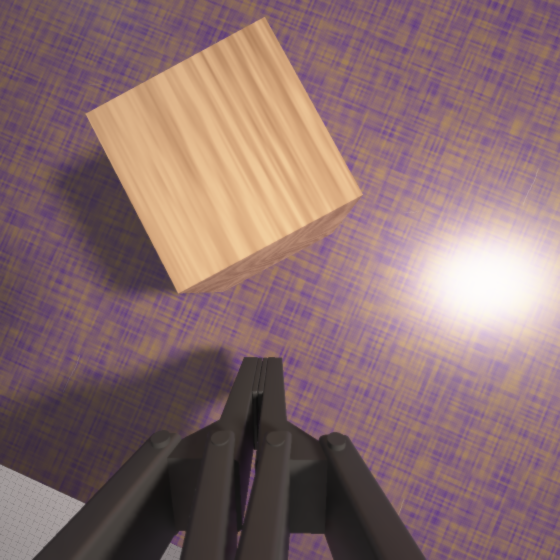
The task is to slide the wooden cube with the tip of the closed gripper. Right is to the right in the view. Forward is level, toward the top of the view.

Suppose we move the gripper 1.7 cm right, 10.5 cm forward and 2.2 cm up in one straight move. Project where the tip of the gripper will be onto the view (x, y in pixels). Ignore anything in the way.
(309, 95)

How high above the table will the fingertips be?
5.2 cm

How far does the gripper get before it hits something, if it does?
About 4.0 cm
